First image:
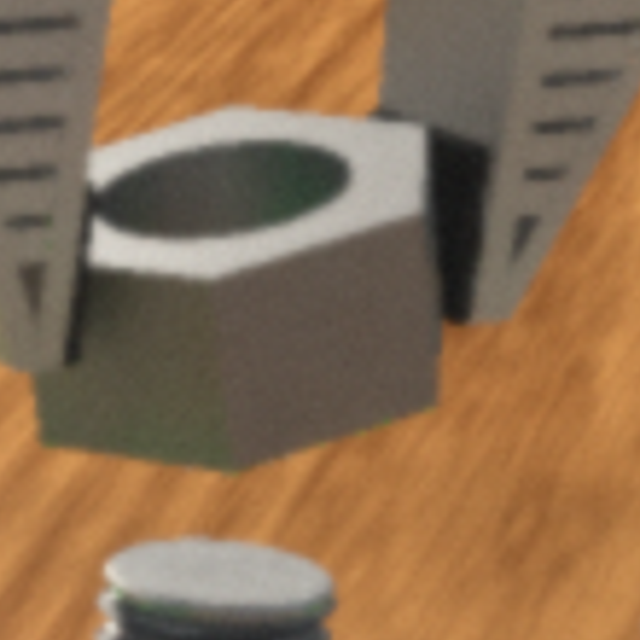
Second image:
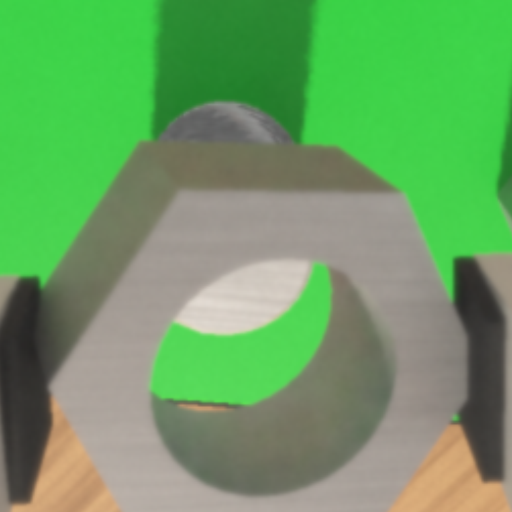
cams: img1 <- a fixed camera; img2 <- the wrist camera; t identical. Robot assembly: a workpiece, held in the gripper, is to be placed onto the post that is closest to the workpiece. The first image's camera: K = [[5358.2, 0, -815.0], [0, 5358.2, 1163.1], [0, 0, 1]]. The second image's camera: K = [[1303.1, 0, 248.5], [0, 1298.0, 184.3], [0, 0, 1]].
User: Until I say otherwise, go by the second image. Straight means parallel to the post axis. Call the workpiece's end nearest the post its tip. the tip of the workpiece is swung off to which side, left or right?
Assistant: left
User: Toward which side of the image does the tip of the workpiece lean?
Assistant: Left
